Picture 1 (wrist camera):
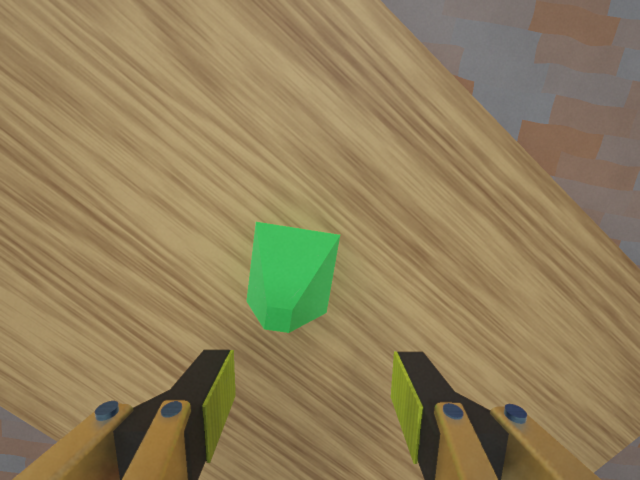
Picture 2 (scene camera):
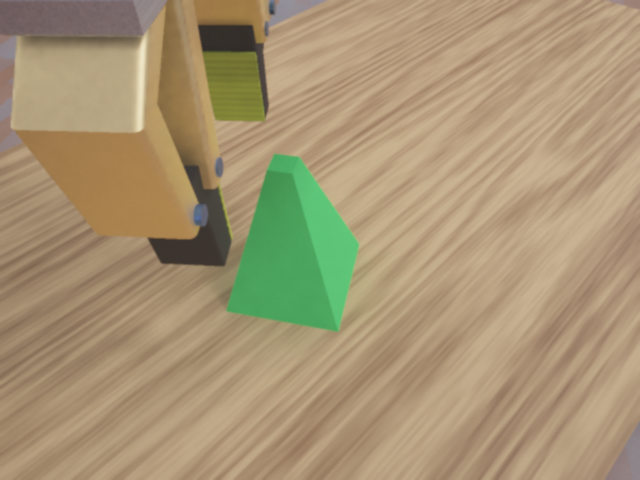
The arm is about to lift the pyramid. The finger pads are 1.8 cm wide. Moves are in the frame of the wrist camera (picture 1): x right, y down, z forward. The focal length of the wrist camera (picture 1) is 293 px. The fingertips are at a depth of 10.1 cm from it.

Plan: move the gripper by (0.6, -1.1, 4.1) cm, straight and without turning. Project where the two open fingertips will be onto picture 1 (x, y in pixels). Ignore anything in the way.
(271, 311) and (382, 312)

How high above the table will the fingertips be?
2.6 cm

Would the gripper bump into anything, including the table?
Yes

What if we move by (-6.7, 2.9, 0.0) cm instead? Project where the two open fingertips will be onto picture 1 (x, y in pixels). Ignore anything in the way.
(39, 458) and (197, 458)

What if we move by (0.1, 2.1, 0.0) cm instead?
(237, 433) and (394, 434)

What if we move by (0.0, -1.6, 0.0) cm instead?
(234, 327) and (392, 328)

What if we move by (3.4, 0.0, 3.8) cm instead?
(330, 336) and (444, 337)

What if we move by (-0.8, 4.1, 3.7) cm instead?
(239, 424) and (354, 425)

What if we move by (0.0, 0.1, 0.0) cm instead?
(234, 374) and (392, 376)

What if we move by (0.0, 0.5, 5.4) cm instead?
(264, 336) and (367, 337)

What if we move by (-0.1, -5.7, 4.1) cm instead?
(258, 215) and (370, 217)
